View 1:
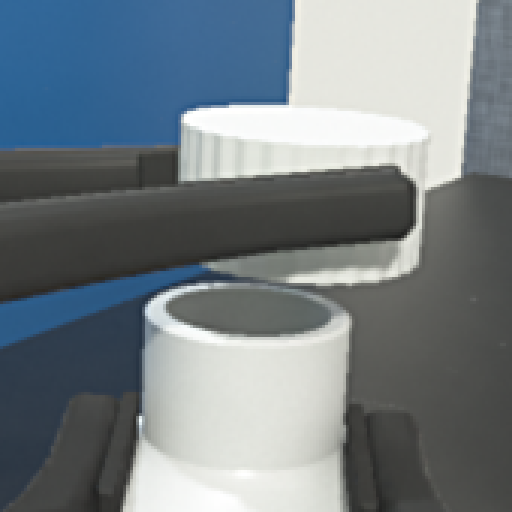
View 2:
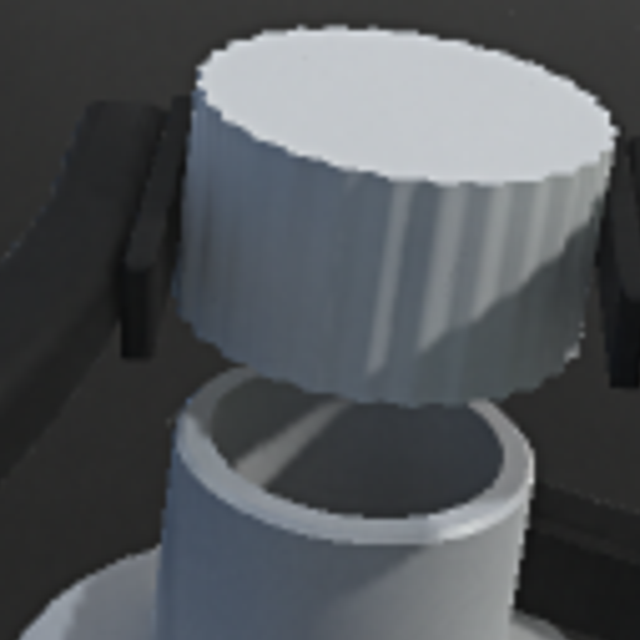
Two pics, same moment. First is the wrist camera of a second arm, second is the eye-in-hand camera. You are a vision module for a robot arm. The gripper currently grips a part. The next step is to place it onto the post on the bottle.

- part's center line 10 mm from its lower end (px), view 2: (394, 188)
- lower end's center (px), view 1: (296, 251)
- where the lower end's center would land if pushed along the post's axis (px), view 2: (363, 398)
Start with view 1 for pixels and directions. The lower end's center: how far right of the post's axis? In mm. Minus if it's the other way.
6.1
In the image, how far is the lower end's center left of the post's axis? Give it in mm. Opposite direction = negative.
-6.1
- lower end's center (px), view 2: (377, 303)
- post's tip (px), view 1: (248, 310)
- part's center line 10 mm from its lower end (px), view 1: (301, 179)
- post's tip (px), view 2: (357, 436)
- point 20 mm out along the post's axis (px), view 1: (256, 167)
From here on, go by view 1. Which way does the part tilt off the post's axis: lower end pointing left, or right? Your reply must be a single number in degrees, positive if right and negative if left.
0
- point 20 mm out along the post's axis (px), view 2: (392, 200)
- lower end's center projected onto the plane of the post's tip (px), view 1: (292, 310)
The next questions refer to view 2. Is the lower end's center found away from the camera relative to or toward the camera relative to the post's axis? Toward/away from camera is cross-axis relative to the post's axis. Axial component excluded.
away
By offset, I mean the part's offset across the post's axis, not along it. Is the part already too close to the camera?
No
